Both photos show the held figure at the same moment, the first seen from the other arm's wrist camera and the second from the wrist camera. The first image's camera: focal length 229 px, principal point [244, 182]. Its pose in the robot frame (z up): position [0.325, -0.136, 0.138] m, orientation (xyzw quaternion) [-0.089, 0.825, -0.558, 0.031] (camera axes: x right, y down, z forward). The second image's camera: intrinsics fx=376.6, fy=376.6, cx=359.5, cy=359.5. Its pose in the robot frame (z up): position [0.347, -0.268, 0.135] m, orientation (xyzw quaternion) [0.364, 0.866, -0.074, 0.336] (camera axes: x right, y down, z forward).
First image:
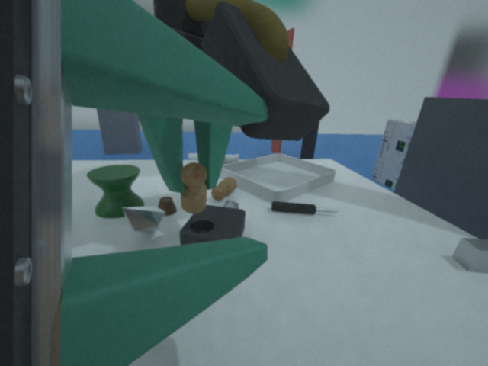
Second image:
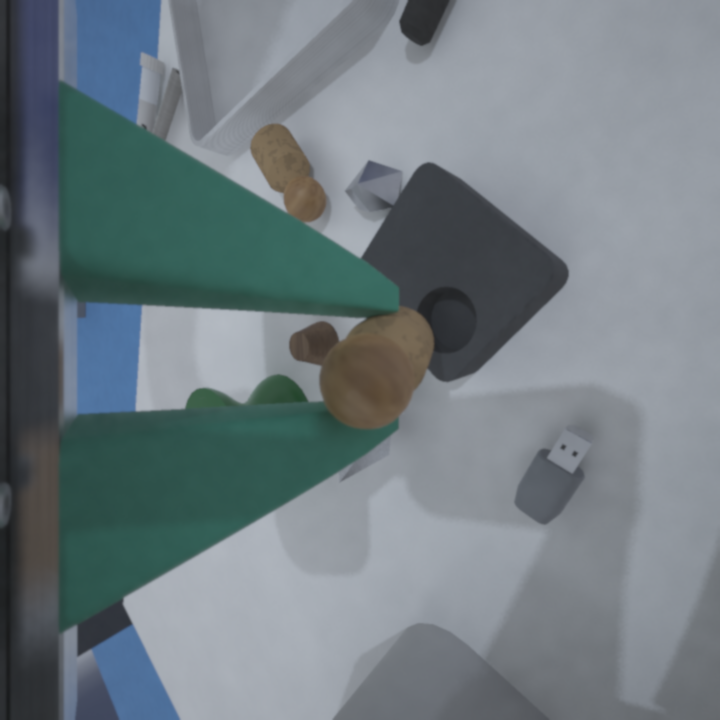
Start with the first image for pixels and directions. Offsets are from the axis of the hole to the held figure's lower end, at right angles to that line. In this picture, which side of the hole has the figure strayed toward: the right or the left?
It has strayed toward the left.
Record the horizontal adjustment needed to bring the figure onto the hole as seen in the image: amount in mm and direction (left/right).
6.7 mm right
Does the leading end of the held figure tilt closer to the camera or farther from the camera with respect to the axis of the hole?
farther
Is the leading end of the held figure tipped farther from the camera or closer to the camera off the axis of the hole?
farther
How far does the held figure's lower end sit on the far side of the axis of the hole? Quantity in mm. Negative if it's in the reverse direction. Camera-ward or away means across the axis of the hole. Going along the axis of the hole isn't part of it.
1.7
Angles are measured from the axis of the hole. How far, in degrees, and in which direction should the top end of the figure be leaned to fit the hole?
2° to the left
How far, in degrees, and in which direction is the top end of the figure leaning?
2° to the right
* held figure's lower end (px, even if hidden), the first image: [193, 204]
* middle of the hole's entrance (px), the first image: [202, 226]
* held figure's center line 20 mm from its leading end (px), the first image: [193, 189]
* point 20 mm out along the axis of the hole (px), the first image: [201, 207]
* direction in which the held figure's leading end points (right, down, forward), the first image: [-0.16, 0.68, 0.72]
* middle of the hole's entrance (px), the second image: [444, 320]
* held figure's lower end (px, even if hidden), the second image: [396, 342]
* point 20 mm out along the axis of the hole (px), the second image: [412, 323]
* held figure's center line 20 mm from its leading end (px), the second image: [383, 359]
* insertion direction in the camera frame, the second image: [0.63, -0.12, 0.76]
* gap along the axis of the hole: 22.6 mm
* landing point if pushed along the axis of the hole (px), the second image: [433, 337]
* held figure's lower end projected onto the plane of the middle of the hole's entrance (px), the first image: [194, 225]
